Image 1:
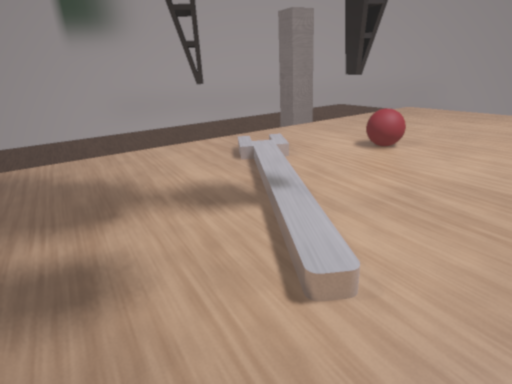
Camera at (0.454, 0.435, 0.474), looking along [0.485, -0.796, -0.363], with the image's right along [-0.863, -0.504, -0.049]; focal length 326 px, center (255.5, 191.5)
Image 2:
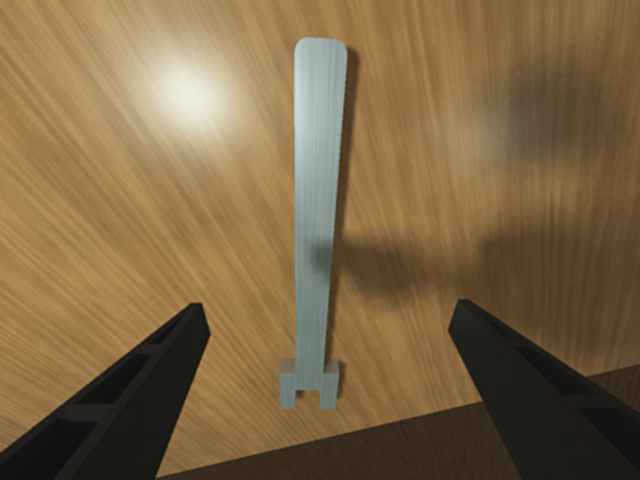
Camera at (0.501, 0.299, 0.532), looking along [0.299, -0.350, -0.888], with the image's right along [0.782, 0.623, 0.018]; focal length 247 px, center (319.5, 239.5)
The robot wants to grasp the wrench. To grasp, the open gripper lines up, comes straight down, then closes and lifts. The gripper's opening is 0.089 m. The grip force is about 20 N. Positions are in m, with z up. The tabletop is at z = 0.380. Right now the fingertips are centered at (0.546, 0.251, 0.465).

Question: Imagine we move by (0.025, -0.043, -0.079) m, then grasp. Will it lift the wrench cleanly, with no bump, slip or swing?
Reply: Yes

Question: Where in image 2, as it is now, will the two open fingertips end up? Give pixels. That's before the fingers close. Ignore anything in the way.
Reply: (252, 288) and (373, 287)
